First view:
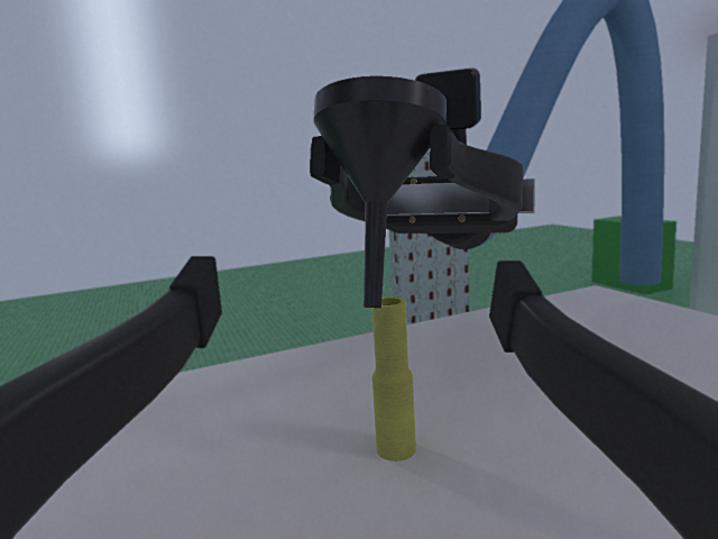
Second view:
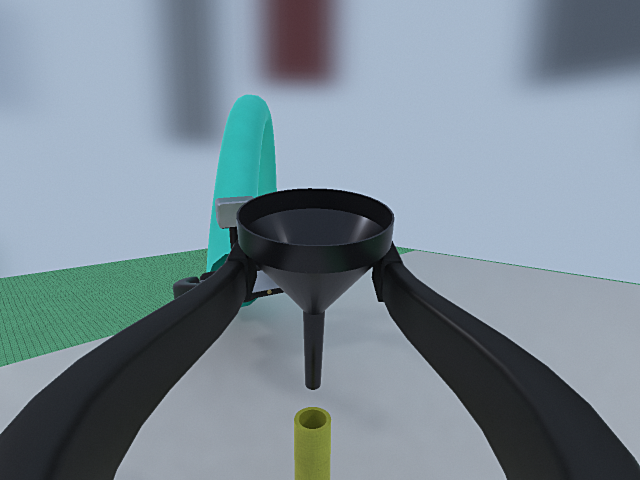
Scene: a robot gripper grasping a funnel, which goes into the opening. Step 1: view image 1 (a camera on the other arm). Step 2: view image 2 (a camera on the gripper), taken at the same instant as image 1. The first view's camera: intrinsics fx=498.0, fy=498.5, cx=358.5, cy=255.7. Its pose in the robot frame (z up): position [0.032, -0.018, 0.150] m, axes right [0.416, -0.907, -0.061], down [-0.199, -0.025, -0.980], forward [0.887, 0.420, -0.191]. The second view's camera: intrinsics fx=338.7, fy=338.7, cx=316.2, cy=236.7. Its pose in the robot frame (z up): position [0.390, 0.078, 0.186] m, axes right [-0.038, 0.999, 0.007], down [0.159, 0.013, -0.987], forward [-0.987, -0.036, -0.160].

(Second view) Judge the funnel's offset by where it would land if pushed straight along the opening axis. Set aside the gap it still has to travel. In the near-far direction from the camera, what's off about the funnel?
It's too far from the camera.
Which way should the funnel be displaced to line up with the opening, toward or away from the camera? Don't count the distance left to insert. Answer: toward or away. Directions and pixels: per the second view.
toward
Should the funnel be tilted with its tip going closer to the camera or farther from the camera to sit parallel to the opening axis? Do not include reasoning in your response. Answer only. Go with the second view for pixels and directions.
Closer
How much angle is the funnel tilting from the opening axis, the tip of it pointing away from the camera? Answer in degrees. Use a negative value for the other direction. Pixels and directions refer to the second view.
16
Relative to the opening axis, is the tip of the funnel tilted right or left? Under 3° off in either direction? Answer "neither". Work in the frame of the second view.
neither
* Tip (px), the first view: (372, 307)
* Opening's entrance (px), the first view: (388, 301)
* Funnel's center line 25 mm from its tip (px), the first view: (374, 252)
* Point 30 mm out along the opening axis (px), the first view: (385, 241)
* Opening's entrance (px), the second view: (312, 418)
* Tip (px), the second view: (312, 383)
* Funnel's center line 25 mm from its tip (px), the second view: (313, 346)
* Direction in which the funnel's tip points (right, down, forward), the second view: [-0.02, 0.90, 0.43]
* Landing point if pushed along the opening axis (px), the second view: (312, 389)
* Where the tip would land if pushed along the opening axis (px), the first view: (373, 315)
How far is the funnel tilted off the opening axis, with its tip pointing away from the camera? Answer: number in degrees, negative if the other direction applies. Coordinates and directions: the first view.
-15
